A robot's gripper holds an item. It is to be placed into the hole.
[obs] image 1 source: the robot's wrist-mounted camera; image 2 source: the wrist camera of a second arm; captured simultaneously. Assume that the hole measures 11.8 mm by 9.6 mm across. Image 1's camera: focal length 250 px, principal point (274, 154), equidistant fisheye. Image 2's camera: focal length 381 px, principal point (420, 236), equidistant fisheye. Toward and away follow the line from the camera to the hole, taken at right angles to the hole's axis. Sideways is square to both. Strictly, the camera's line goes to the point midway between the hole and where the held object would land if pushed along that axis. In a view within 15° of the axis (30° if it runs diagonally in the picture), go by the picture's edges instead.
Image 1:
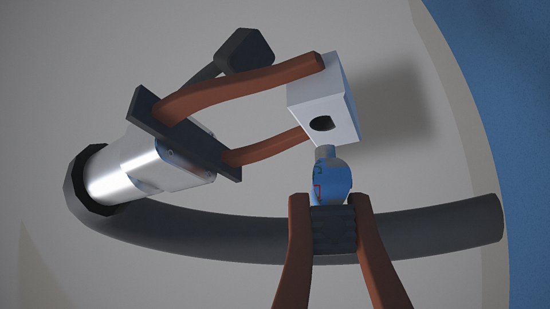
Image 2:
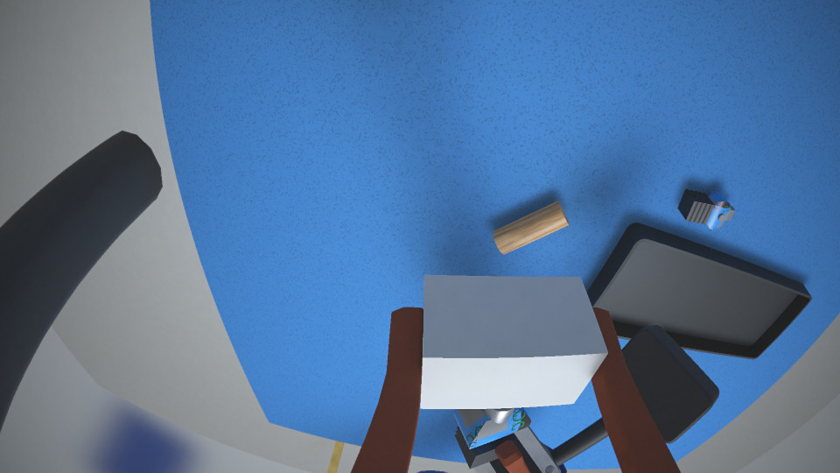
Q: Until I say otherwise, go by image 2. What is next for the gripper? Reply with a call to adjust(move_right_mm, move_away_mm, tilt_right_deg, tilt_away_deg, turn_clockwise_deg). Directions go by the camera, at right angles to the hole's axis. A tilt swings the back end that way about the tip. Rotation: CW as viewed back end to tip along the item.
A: adjust(-0.1, 0.0, 0, 1, -20)
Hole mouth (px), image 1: (323, 123)
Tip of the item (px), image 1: (326, 149)
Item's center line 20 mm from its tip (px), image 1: (329, 196)
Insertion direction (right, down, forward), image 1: [0.00, -0.90, 0.44]
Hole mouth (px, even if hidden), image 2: (509, 376)
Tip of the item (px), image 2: (501, 397)
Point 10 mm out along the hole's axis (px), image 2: (503, 393)
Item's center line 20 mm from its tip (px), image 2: (490, 424)
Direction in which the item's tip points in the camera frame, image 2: [0.03, -0.79, -0.61]
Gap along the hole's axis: 0.0128 m
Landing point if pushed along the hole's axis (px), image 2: (510, 376)
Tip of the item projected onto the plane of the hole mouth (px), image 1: (323, 123)
